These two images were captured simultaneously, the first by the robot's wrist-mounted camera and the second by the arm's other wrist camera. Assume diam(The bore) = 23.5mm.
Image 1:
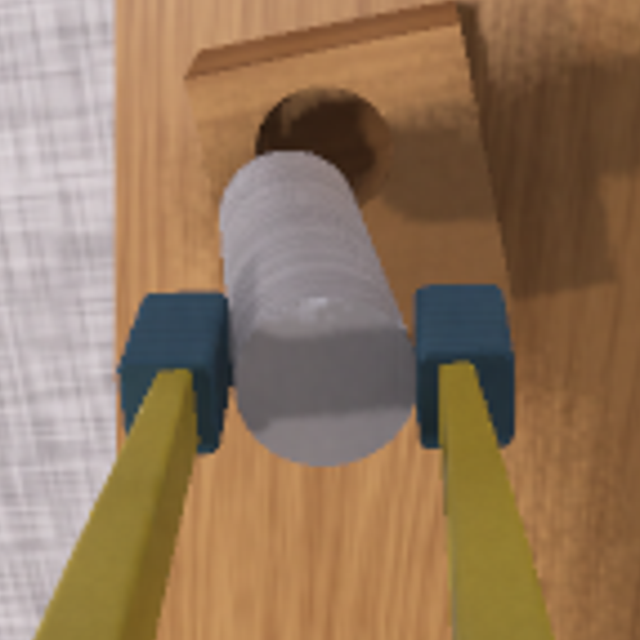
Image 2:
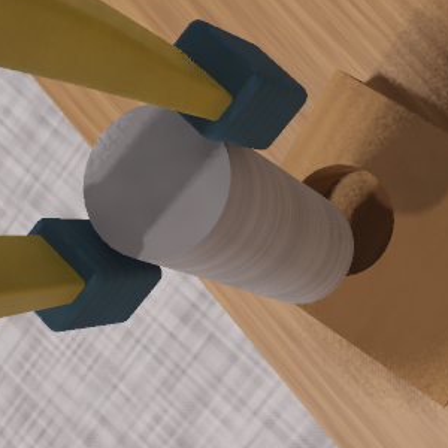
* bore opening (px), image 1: (324, 152)
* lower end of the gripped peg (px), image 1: (288, 216)
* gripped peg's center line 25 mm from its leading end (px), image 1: (299, 267)
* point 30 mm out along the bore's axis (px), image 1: (316, 211)
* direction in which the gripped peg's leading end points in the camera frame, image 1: [-0.10, -0.39, 0.92]
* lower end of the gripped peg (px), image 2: (298, 248)
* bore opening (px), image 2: (339, 220)
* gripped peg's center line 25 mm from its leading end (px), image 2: (256, 228)
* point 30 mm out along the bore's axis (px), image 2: (289, 215)
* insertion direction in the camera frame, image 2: [0.37, 0.01, 0.93]
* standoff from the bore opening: 22.5 mm
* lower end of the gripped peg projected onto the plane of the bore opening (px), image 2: (335, 248)
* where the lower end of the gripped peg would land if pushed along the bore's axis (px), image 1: (295, 171)
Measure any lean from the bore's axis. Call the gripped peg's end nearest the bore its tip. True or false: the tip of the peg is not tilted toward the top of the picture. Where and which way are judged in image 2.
True
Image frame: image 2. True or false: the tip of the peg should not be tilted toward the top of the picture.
False
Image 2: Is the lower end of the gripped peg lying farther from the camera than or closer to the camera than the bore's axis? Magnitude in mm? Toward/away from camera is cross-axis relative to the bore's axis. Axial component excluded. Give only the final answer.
0.6 mm farther
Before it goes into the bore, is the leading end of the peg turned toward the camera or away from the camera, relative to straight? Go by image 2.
away
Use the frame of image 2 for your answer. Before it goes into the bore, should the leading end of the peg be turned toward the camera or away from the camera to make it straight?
toward
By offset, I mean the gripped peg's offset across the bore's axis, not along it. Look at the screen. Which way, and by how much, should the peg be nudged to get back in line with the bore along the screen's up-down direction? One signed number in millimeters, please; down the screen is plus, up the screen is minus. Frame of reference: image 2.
-5.9 mm
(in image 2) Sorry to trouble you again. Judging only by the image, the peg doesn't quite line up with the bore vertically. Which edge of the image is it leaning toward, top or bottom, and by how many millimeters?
Bottom, 5.9 mm
